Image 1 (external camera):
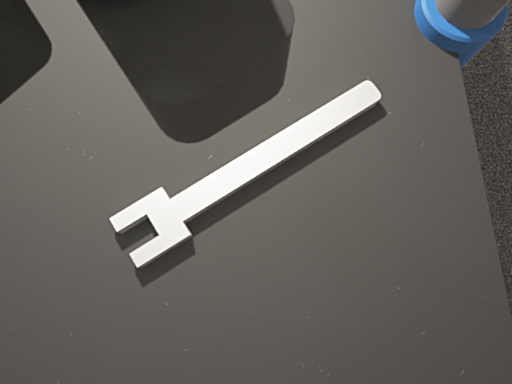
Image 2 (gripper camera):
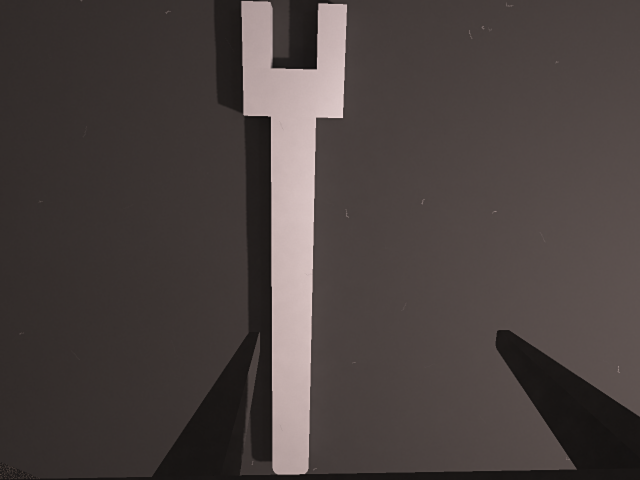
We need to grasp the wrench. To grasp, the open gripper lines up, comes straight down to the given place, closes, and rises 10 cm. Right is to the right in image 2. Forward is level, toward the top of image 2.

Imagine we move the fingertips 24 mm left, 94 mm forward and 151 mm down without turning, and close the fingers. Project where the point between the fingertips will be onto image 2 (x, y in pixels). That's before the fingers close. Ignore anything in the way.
(294, 31)

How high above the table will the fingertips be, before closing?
6 mm

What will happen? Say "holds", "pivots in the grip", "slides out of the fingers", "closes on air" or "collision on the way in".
pivots in the grip

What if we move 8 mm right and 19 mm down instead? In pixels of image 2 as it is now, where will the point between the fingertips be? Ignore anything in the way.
(395, 307)

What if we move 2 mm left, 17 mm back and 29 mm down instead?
(356, 341)
